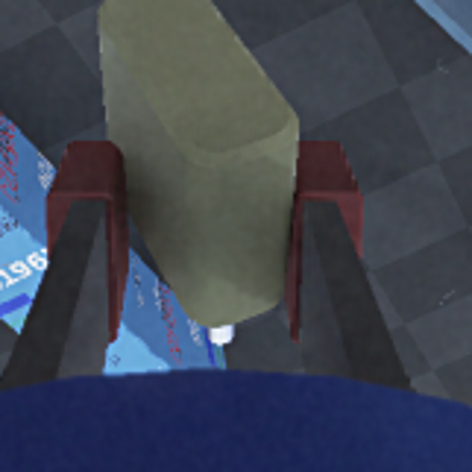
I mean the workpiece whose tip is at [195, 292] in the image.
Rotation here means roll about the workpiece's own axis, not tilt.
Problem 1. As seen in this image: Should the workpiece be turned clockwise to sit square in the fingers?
Yes
